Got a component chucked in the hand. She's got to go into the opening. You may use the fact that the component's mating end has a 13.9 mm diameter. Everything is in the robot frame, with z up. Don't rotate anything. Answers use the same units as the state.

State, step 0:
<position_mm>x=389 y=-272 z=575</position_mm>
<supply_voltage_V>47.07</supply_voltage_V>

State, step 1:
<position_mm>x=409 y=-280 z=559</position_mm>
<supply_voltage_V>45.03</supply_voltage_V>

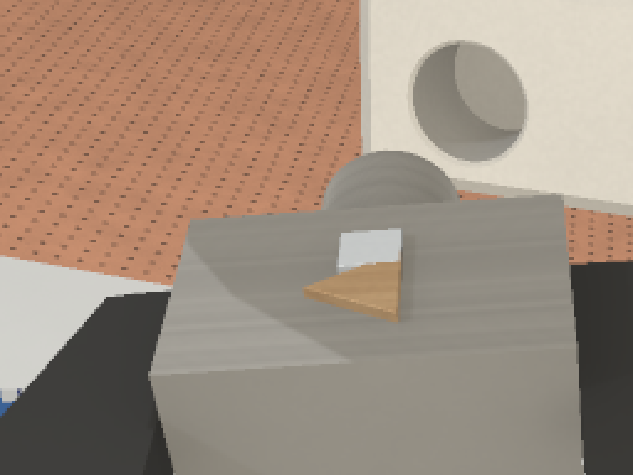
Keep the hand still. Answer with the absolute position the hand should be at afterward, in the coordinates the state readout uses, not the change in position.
x=409 y=-280 z=559

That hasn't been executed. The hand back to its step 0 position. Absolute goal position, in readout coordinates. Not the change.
x=389 y=-272 z=575
